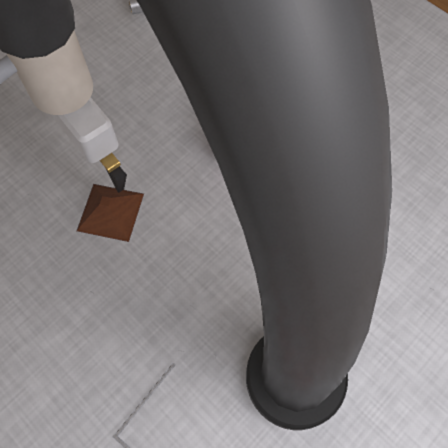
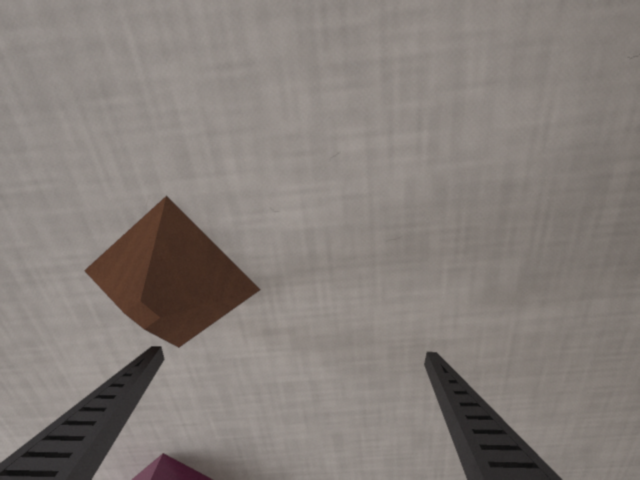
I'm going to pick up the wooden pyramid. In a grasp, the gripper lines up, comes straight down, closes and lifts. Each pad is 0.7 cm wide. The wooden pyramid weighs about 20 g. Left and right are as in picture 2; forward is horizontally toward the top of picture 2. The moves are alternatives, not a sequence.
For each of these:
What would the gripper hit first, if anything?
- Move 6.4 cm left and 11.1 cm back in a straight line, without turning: Nothing
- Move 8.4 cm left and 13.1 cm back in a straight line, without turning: Nothing
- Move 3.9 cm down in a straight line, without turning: The wooden pyramid
